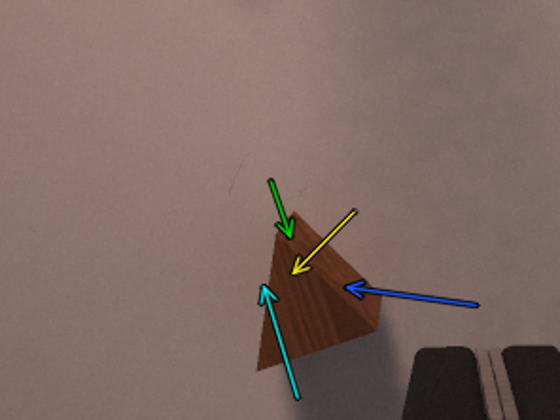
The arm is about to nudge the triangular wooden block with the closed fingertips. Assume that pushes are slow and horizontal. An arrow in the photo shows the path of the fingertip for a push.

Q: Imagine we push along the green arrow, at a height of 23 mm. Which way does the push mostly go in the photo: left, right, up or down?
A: down

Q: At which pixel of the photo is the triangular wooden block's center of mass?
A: (310, 294)

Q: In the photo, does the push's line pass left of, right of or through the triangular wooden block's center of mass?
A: Through it

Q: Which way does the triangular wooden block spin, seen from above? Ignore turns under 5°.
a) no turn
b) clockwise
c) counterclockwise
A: a
